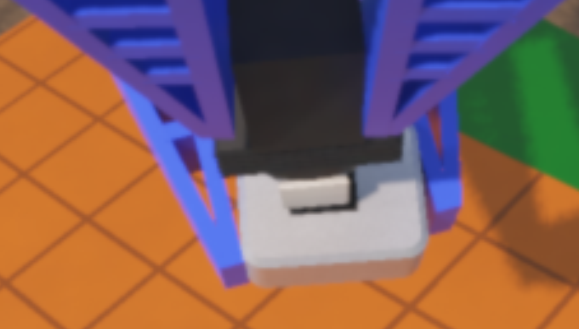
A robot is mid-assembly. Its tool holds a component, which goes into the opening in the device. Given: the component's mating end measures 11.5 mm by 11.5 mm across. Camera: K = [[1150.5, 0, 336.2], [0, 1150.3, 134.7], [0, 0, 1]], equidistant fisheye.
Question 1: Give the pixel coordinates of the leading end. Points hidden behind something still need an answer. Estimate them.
(313, 176)
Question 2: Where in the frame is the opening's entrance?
(321, 180)
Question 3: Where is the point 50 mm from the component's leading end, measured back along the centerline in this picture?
(299, 55)
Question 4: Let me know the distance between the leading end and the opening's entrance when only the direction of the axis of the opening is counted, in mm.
2.7 mm
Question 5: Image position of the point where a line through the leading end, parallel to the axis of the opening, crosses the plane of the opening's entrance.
(313, 181)
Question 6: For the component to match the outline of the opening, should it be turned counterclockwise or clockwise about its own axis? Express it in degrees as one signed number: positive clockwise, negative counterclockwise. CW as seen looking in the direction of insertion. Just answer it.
1
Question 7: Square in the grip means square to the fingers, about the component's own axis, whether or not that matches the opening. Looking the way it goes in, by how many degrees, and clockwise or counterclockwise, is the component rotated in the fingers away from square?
It's rotated 4° counterclockwise away from square.
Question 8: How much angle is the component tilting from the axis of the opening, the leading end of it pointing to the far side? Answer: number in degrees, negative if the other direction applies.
0
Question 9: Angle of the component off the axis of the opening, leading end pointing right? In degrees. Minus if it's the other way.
2
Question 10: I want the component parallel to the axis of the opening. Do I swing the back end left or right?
Right
